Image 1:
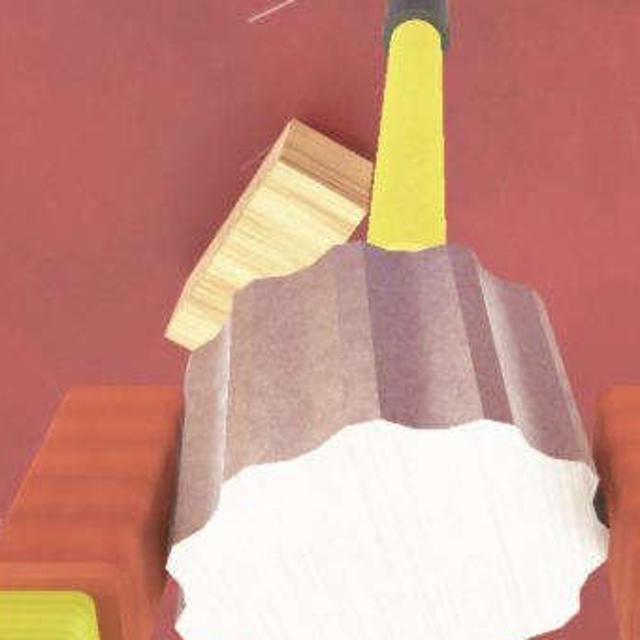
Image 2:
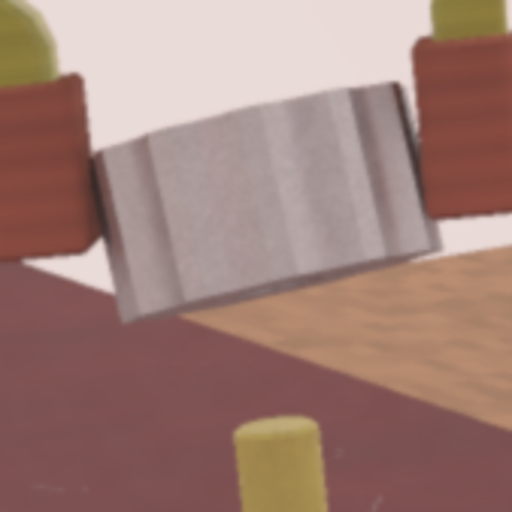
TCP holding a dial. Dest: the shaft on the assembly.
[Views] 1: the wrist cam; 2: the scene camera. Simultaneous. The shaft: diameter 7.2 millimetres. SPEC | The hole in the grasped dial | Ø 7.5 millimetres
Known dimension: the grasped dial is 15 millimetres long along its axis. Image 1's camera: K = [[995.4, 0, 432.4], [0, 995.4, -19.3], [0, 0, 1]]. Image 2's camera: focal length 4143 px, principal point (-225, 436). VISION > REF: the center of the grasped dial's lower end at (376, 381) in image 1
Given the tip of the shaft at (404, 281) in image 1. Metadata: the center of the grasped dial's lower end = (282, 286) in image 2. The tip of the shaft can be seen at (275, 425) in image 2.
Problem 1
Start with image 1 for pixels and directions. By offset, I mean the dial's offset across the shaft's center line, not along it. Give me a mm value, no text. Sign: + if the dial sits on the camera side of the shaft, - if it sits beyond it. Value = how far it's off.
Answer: -1.0
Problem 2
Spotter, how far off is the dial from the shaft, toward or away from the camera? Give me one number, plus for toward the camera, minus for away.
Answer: -1.0 mm
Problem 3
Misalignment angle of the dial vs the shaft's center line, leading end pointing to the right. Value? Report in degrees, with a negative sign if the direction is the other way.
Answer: -9
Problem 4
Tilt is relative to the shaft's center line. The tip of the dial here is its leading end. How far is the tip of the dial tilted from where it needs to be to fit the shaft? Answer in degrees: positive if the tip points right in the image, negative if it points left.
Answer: -9°
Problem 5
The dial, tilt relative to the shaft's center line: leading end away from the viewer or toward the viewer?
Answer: toward
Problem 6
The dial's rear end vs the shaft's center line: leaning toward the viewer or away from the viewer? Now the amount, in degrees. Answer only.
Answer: 11 degrees away
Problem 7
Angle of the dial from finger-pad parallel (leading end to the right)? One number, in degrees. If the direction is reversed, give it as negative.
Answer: -8
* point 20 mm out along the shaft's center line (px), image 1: (396, 450)
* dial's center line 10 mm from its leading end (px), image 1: (389, 503)
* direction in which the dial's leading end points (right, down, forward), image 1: [-0.14, -0.46, 0.88]
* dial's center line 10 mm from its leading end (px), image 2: (256, 174)
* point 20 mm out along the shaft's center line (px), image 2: (251, 198)
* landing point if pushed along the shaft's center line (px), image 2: (297, 421)
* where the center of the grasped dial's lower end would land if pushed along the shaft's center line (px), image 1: (383, 290)
